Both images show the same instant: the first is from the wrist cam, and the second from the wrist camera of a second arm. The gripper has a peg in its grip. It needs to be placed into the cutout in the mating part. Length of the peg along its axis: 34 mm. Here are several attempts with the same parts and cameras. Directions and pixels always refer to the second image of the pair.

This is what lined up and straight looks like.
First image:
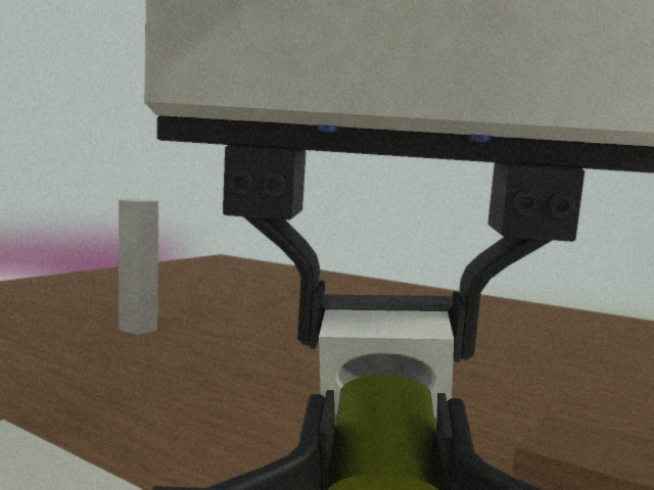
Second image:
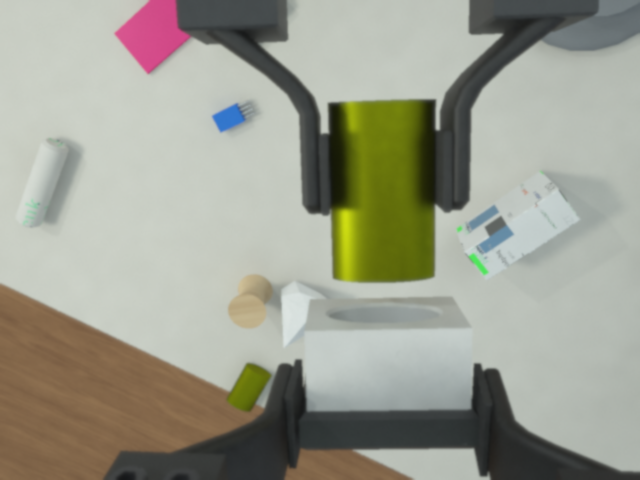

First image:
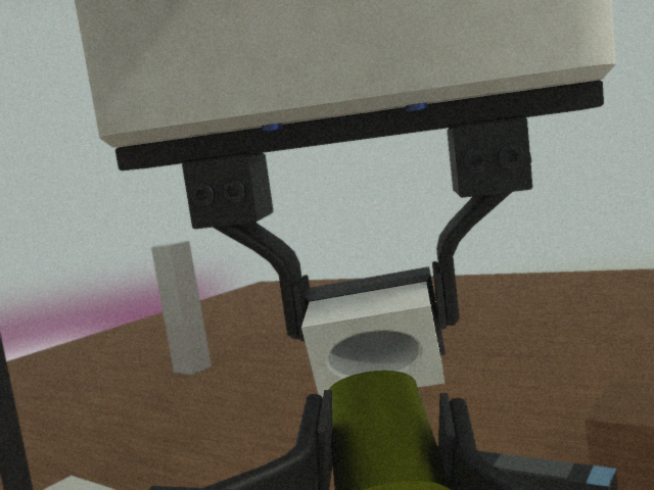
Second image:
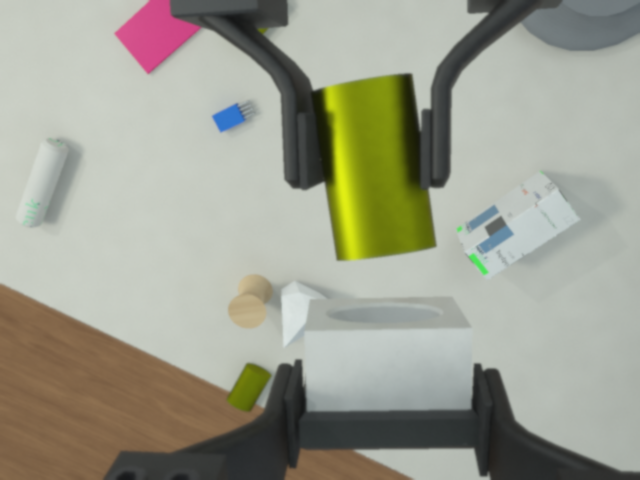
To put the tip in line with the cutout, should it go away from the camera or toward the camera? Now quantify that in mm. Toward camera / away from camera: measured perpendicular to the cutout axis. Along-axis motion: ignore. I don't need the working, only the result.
toward, 2.6 mm
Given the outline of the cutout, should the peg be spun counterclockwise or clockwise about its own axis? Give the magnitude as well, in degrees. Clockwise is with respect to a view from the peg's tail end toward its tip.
counterclockwise, 5°
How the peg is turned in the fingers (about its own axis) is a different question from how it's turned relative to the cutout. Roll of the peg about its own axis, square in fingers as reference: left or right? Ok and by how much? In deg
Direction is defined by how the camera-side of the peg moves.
right, 6°
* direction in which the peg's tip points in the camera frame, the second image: [0.15, 0.98, 0.09]
